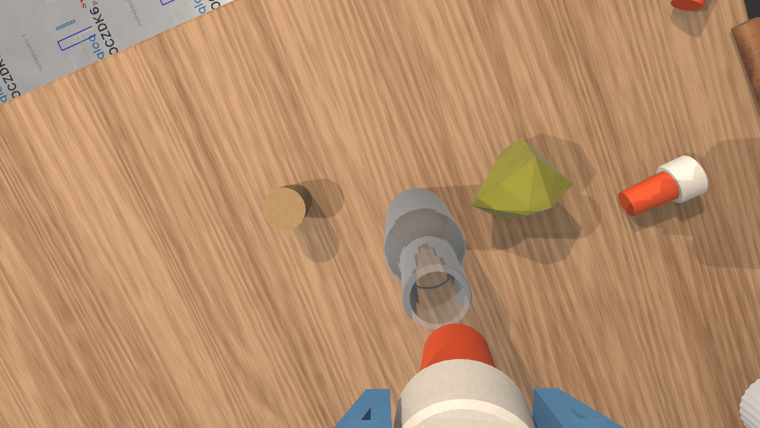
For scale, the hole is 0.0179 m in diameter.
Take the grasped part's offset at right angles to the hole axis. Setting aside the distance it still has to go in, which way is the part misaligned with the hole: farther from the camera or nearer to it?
Nearer

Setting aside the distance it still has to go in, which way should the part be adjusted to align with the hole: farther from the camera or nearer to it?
Farther

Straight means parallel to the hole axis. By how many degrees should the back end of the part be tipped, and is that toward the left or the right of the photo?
5°, toward the right.

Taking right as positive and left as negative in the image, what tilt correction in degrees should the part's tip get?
-5°

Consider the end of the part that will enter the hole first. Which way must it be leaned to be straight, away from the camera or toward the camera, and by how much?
Toward the camera, 3°

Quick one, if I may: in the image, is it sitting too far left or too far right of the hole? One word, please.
right

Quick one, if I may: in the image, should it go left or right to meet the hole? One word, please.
left

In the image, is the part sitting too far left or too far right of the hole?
Right
